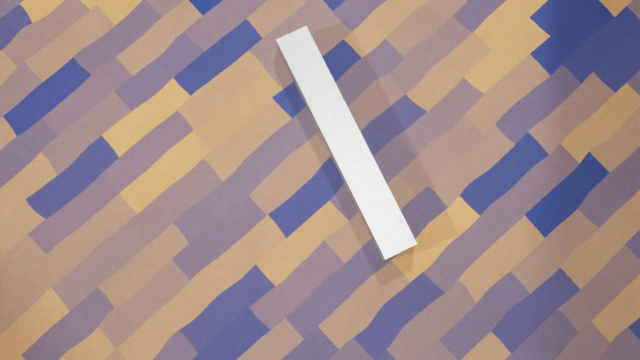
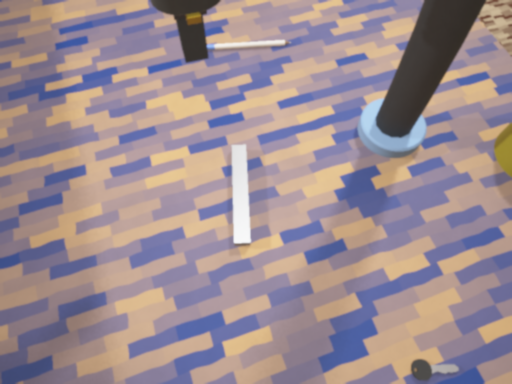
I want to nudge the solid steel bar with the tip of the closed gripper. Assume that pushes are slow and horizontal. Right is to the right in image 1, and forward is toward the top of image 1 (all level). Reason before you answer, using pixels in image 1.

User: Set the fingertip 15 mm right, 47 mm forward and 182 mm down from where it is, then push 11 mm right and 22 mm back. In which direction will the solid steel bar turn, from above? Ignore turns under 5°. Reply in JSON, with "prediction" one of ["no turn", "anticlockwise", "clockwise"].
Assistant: Center of mass: [344, 141]
Path: [275, 6] to [294, 42]
The line of the push goes through the center of mass.
That leaves almost no lever to turn it.
Answer: {"prediction": "no turn"}
